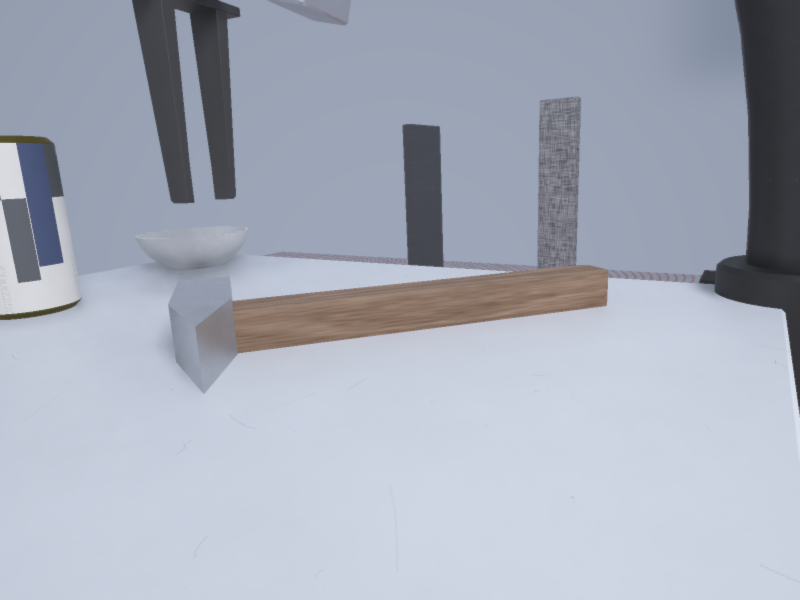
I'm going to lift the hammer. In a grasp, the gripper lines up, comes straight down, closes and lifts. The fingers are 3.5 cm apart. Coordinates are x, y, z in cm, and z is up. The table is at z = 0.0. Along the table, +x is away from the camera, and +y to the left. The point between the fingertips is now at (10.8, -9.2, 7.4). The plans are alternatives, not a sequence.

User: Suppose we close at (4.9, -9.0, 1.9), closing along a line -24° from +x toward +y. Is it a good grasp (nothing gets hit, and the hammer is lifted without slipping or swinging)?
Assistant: No

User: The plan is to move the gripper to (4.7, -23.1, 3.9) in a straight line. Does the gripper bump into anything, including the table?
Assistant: No
